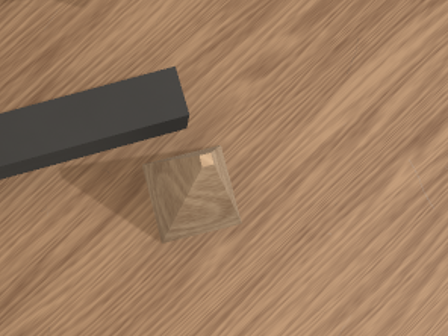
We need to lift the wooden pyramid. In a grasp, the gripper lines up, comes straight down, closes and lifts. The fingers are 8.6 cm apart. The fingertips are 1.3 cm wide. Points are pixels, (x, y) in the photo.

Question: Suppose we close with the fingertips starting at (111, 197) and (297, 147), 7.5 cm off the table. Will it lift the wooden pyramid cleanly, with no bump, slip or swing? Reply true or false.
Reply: true
